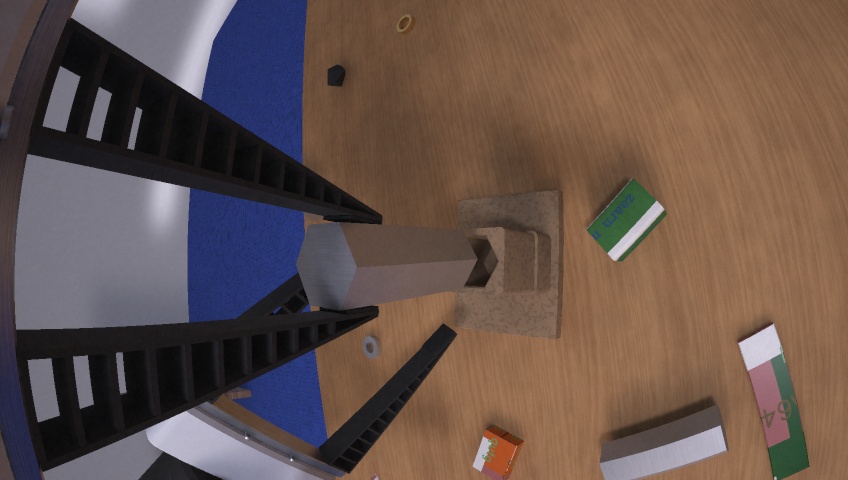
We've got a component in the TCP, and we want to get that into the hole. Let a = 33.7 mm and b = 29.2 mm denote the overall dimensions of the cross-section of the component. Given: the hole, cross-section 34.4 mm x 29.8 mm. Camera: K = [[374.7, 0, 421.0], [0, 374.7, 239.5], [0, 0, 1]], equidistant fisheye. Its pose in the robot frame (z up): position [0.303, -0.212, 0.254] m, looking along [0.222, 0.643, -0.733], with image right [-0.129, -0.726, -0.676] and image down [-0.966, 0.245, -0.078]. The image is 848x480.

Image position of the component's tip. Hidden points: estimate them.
[448, 258]

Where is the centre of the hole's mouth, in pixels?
[472, 260]

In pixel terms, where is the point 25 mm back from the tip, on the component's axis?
[418, 260]

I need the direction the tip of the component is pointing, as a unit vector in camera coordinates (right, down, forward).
[0.59, 0.01, 0.81]

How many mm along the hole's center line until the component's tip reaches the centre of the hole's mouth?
31.4 mm

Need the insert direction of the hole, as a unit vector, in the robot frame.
[0.00, 0.00, -1.00]

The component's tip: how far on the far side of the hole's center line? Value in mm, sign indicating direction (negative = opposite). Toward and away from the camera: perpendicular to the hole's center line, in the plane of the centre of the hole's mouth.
-7.0

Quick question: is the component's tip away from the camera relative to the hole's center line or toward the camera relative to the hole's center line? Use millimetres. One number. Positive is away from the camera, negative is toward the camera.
-7.0

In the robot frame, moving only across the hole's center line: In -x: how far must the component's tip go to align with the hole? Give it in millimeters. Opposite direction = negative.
-1.5

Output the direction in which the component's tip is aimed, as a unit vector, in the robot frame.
[0.09, 0.09, -0.99]

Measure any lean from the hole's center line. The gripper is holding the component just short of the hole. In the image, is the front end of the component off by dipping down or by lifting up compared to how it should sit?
up

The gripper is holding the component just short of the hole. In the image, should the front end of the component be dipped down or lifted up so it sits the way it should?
down

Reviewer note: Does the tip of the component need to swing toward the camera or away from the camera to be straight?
The tip needs to swing 6.5° toward the camera.

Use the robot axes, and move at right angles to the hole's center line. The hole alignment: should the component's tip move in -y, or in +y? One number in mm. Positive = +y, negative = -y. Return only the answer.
6.9

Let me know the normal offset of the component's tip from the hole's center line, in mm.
7.0
